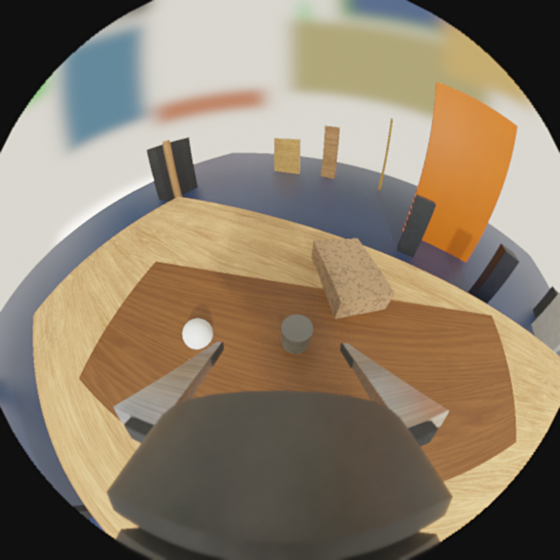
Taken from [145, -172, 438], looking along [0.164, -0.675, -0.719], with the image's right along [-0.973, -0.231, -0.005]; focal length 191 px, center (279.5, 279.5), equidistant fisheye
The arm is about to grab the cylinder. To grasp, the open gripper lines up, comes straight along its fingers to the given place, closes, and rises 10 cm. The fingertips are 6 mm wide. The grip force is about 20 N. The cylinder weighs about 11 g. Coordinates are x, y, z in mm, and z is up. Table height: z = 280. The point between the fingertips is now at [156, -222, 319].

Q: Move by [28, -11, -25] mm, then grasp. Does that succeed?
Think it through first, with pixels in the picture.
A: Open fingertips: [207, 338] and [300, 342]
Their height above the table: 14 mm
Way in: a finger hits the cylinder at [301, 343].
Answer: No

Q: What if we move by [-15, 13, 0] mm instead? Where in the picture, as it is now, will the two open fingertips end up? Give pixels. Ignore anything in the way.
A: [237, 368] and [359, 366]

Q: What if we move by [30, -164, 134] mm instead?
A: [249, 114] and [328, 116]
